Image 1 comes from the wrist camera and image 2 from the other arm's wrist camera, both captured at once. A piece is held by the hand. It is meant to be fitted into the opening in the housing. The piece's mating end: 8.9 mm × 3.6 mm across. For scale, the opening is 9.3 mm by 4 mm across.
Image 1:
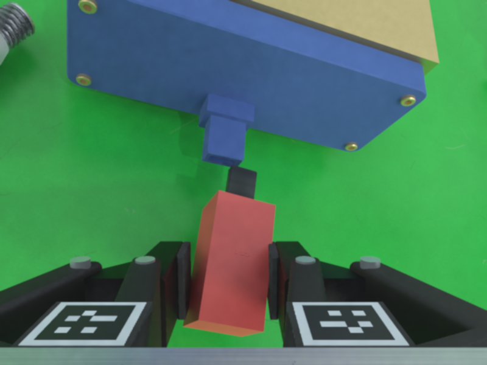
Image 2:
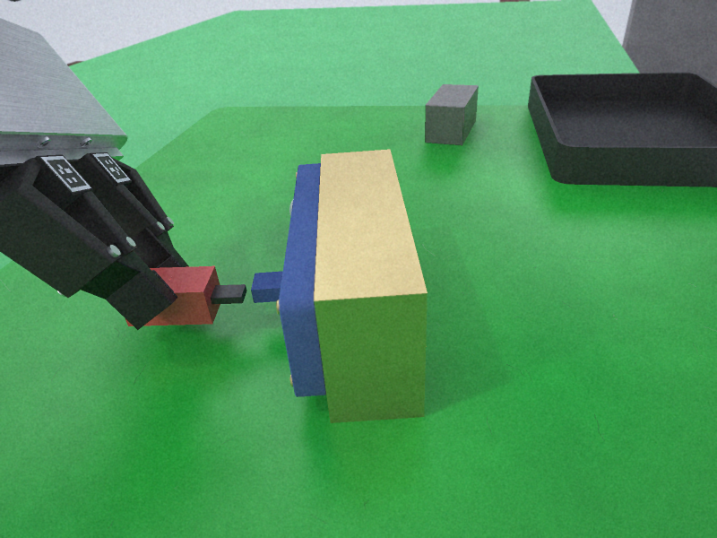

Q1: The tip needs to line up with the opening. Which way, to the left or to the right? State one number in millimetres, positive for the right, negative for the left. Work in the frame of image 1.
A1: -6.9

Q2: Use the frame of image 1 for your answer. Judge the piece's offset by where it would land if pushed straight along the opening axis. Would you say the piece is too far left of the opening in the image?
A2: No

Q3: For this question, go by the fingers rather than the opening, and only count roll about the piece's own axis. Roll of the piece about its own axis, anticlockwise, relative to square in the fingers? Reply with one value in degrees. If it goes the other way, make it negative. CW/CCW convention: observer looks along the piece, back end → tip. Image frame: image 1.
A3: -21

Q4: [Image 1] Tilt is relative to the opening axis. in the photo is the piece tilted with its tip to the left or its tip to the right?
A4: right

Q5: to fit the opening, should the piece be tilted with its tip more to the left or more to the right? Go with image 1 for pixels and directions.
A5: left
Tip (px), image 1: (242, 170)
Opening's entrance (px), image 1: (222, 160)
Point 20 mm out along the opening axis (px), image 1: (217, 218)
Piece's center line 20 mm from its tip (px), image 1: (235, 227)
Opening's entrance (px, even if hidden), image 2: (253, 287)
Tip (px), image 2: (244, 293)
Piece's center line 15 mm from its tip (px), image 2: (209, 294)
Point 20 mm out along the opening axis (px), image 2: (208, 291)
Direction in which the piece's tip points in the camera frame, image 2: [1.00, -0.03, -0.07]
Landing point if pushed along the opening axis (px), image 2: (251, 293)
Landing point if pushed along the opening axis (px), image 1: (243, 162)

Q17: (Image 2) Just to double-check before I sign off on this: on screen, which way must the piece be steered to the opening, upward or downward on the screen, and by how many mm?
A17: Upward, 2.2 mm

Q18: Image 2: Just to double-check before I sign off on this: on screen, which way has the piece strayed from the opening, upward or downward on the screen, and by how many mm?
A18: Downward, 2.2 mm
